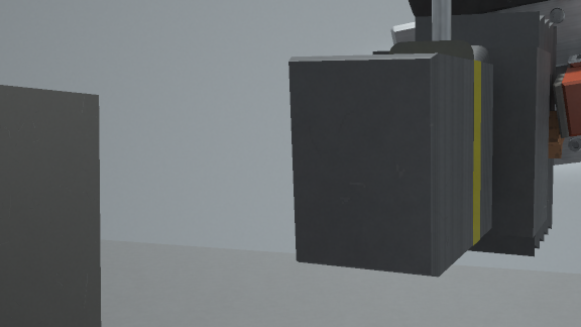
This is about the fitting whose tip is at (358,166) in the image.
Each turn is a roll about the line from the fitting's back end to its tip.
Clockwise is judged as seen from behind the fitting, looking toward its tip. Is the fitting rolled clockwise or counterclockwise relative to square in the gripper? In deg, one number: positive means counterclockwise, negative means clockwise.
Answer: 8.9

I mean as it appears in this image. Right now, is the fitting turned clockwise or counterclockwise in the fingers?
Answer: Clockwise
